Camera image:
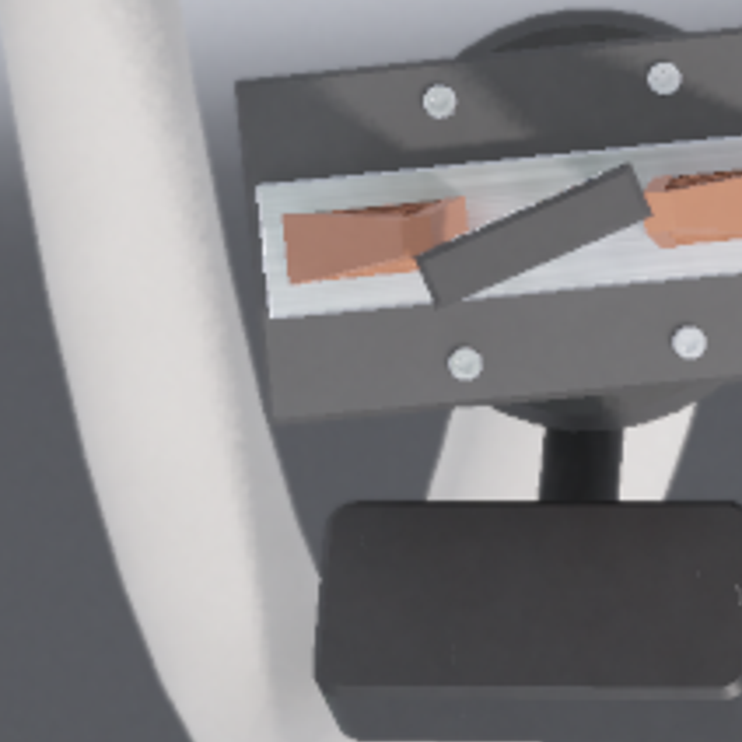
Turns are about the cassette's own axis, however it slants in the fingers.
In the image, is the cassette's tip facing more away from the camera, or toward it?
Toward
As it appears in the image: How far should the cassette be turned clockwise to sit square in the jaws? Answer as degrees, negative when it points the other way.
18
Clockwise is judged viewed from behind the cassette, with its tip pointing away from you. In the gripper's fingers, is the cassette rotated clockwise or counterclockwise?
Clockwise
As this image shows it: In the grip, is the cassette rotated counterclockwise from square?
Yes
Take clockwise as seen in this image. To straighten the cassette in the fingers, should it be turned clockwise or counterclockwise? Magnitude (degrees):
18° clockwise
